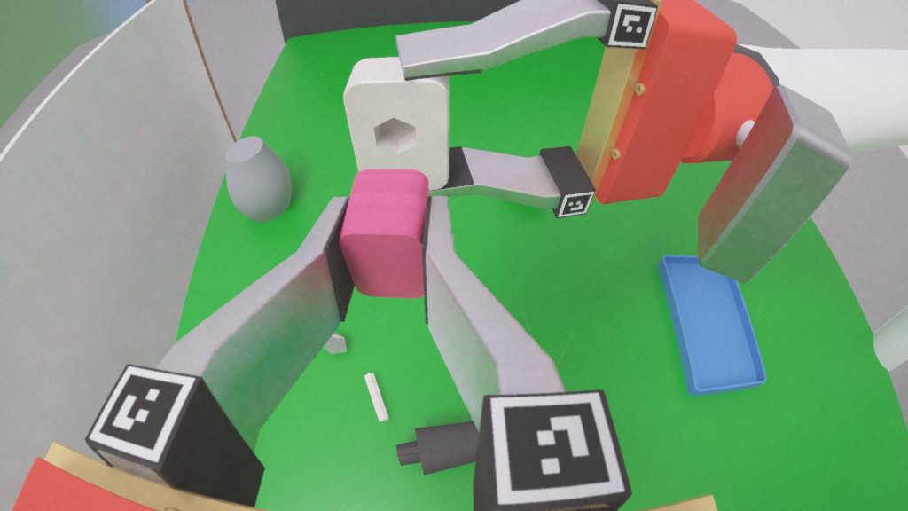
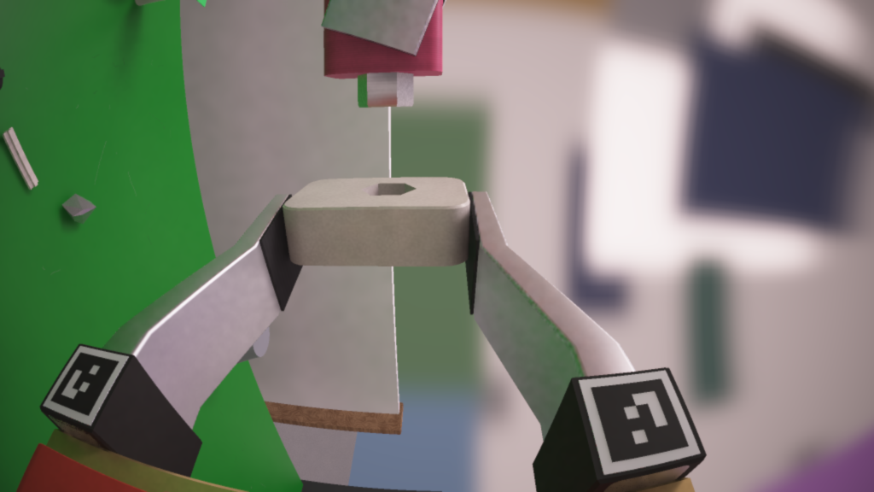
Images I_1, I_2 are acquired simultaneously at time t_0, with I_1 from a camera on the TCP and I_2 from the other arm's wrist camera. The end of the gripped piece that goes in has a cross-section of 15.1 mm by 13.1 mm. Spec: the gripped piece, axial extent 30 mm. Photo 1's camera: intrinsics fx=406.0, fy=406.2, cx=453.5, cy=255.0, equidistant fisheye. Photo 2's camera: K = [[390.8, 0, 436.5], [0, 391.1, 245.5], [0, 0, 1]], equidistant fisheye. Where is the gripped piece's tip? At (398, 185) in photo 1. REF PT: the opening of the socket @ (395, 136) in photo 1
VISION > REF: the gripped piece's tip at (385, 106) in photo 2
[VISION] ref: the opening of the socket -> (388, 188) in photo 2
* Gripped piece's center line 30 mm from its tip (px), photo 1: (386, 268)
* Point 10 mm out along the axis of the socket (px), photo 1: (392, 155)
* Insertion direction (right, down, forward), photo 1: [0.00, -0.83, 0.56]
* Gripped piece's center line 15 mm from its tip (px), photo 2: (385, 52)
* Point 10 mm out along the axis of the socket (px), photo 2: (387, 154)
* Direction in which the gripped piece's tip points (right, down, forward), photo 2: [0.00, 0.93, 0.36]
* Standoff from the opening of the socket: 23.8 mm
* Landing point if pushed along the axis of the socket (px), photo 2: (388, 191)
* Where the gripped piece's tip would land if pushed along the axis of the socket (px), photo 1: (405, 135)
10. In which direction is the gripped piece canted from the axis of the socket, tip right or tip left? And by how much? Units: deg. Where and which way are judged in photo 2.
0 degrees
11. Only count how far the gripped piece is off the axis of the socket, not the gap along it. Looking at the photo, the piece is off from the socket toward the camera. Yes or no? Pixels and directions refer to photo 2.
Yes
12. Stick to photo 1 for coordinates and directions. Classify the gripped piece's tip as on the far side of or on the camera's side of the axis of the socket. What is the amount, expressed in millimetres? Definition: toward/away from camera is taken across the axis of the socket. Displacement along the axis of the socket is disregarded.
Camera's side, 0.9 mm
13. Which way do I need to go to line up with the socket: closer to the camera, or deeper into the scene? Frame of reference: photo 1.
Deeper into the scene.
